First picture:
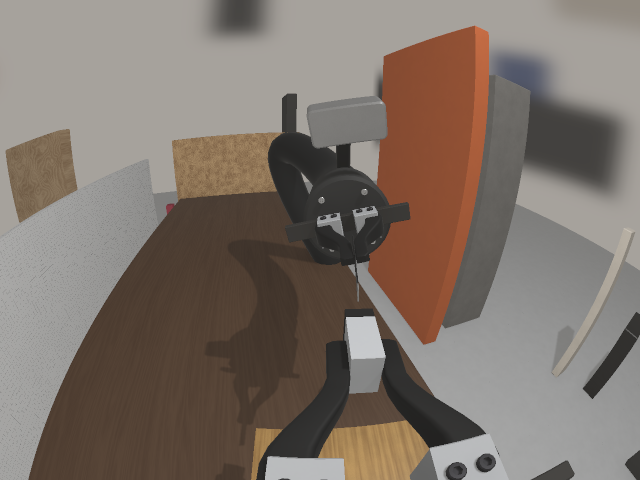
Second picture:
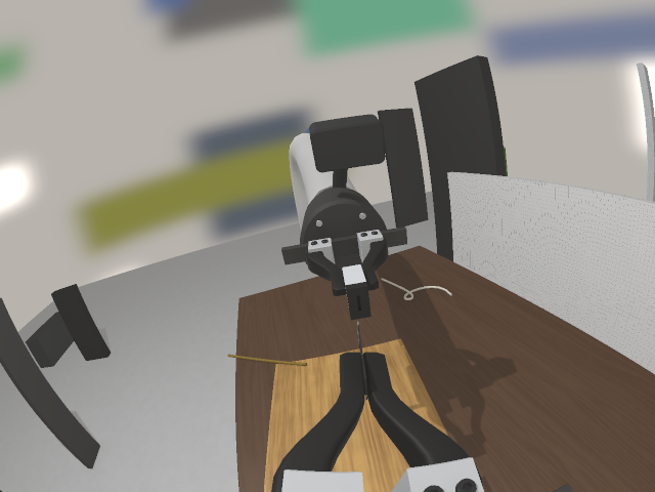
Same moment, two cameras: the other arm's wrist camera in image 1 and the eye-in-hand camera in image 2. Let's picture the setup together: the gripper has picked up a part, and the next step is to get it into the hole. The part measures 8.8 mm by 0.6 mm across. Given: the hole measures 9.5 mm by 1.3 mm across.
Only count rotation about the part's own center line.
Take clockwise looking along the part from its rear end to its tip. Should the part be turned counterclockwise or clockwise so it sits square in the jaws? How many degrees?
clockwise, 8 deg
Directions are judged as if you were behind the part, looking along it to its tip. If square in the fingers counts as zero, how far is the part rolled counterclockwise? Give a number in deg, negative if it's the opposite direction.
+8
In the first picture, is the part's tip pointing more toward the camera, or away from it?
toward
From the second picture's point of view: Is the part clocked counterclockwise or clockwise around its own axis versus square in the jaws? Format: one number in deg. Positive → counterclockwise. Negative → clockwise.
+8
